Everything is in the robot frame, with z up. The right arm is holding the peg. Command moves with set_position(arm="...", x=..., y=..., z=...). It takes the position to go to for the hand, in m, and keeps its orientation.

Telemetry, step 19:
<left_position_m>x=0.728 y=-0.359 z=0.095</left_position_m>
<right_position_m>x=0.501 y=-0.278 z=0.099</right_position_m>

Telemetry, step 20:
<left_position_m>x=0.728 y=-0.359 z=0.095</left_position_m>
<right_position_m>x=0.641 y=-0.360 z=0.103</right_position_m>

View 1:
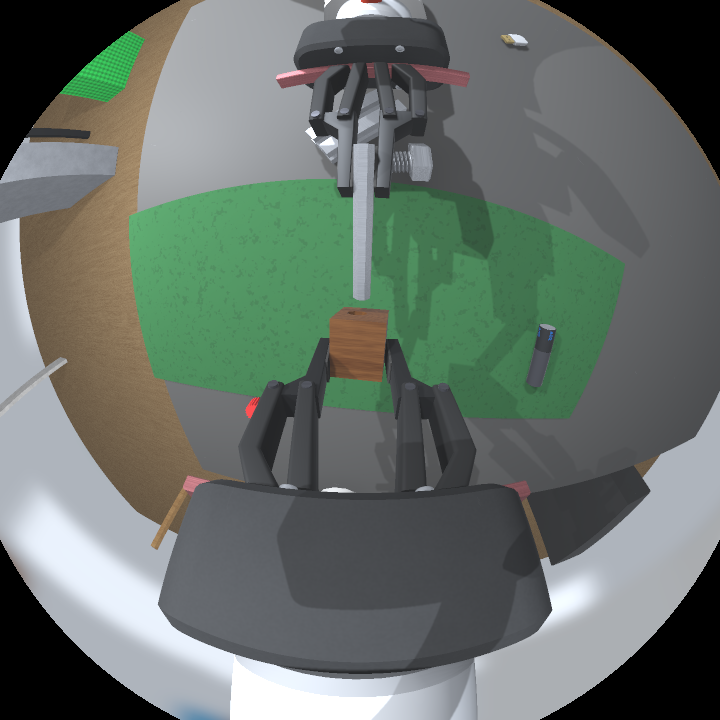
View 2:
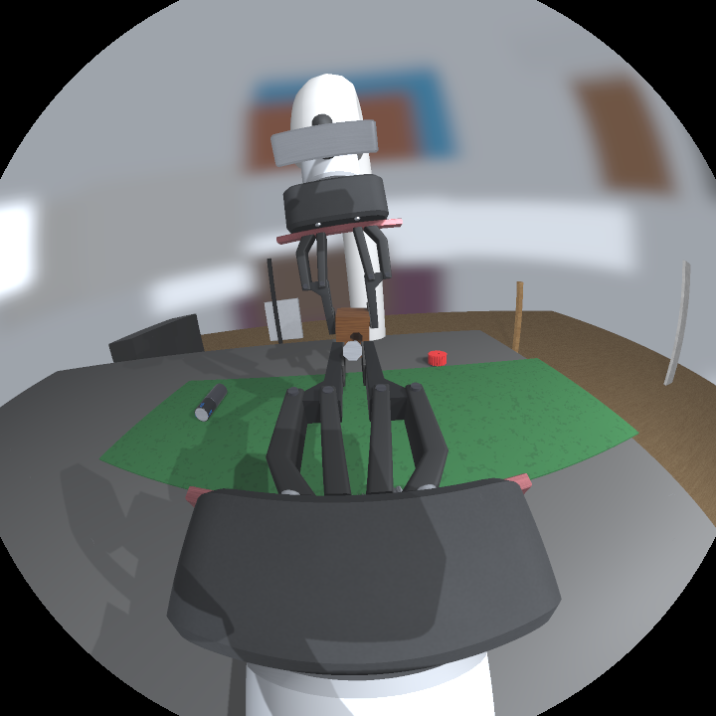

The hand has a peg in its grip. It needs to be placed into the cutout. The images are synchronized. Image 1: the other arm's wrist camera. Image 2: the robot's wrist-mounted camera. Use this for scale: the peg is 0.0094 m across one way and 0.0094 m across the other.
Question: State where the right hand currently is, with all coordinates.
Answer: x=0.641 y=-0.360 z=0.103

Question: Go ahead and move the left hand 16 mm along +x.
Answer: set_position(arm="left", x=0.744, y=-0.359, z=0.095)
